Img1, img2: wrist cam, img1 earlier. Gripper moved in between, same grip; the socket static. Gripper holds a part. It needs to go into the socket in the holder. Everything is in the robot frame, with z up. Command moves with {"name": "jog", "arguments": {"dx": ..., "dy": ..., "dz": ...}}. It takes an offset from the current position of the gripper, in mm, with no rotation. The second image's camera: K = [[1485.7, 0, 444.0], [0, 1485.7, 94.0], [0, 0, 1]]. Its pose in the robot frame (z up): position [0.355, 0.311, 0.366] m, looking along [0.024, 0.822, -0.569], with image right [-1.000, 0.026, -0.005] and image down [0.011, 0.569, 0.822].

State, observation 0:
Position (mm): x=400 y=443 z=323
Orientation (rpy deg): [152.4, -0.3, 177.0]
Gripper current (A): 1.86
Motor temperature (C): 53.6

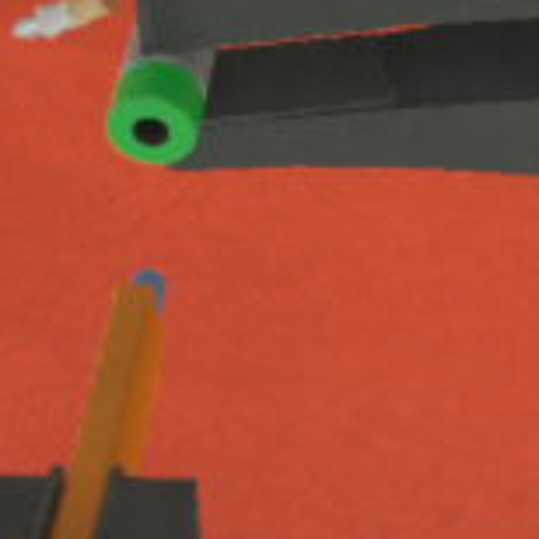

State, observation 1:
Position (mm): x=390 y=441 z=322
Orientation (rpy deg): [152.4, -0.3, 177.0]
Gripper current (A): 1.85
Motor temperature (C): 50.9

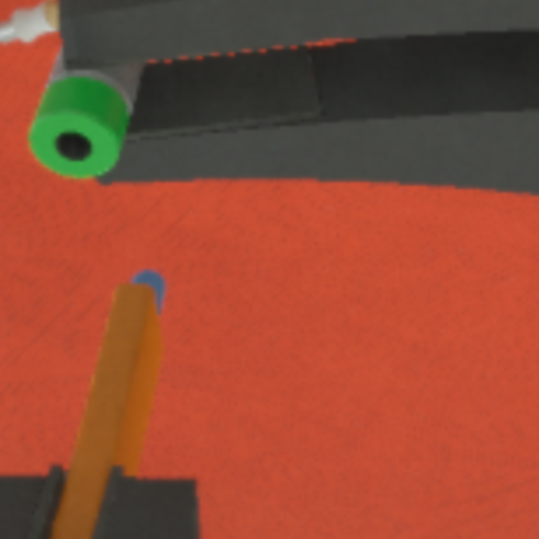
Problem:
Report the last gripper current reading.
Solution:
1.85 A
